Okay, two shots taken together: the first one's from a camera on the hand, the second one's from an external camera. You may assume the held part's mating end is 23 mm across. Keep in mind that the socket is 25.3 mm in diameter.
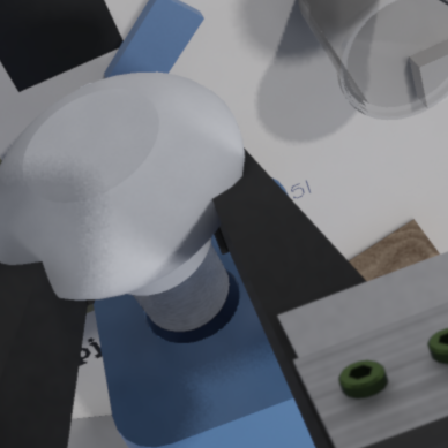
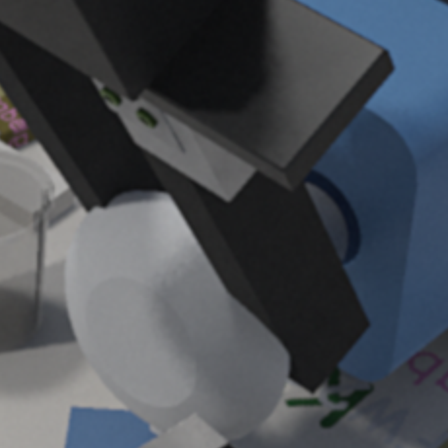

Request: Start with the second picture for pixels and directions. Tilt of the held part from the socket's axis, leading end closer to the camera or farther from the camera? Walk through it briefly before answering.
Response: Leading end at (307, 226)
50 mm back along its center line: (169, 322)
If it were straight, that would be at (152, 334)
The difference has a component of 18.7 px closer to the camera
At about 2.42 px/mm, that's 18.7 / 2.42 = 7.7 mm
Its tail end leans asin(7.7 / 50) = 9° that way, so its leading end points farther from the camera
Answer: farther
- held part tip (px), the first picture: (187, 292)
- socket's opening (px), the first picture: (191, 301)
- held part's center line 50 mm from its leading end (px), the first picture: (108, 172)
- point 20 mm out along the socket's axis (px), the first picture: (169, 249)
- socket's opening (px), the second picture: (317, 218)
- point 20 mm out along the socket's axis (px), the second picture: (257, 259)
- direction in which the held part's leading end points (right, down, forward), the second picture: [0.64, -0.46, 0.62]
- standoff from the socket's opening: 3.4 mm
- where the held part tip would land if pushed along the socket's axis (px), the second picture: (317, 219)
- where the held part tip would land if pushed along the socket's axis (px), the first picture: (190, 300)
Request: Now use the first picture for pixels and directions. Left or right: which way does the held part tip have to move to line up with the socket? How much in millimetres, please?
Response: right, 0.1 mm
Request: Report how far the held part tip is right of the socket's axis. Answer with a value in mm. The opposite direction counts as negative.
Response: -0.1
